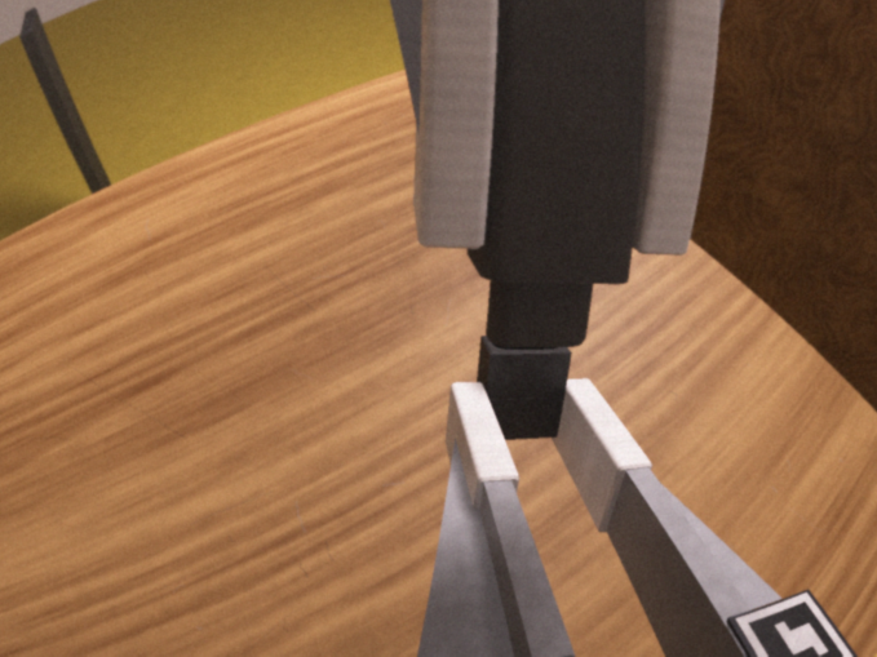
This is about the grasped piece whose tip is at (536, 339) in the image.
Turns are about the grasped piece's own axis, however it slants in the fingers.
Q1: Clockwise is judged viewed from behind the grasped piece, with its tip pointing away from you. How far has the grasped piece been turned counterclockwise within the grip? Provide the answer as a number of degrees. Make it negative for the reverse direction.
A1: 0
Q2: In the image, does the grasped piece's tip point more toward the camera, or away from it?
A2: Away
